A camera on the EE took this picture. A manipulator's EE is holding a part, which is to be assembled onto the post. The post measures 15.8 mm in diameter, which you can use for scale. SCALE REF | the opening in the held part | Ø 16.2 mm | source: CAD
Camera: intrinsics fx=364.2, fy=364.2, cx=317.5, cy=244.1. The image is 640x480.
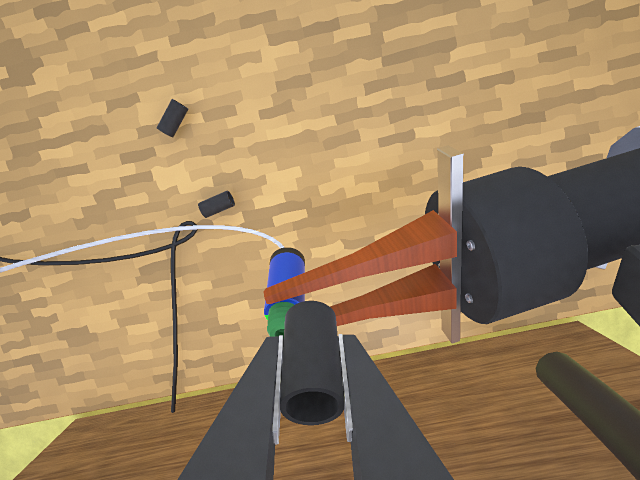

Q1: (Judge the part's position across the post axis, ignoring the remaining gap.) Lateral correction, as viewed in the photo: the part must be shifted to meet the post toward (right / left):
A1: Left
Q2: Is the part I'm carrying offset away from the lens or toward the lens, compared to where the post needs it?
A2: It's offset toward the lens.
